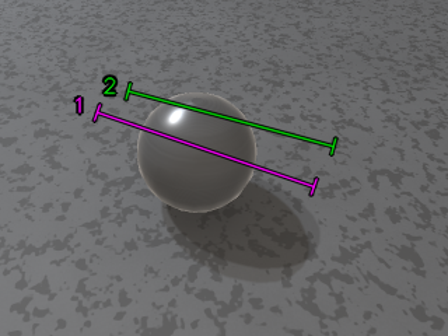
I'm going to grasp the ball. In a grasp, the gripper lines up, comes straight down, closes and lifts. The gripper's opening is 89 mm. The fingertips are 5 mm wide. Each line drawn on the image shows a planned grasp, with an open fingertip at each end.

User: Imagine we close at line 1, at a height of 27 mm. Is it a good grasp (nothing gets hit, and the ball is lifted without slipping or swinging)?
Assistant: Yes
